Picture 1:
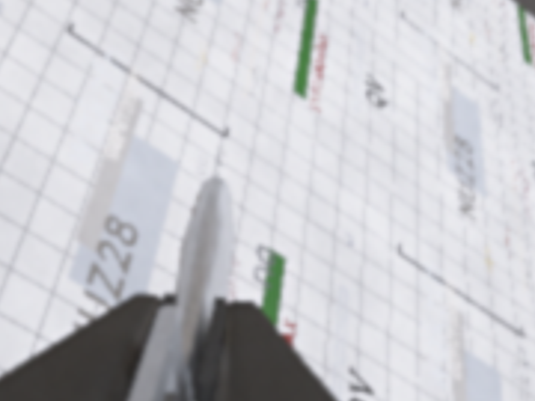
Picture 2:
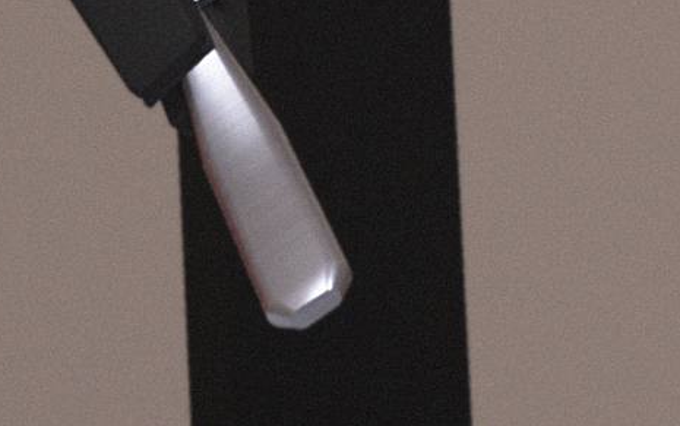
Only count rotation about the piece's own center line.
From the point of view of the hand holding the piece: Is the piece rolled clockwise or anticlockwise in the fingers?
Anticlockwise
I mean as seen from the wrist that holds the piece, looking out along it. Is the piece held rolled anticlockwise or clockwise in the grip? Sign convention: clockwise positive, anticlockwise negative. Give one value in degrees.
-10
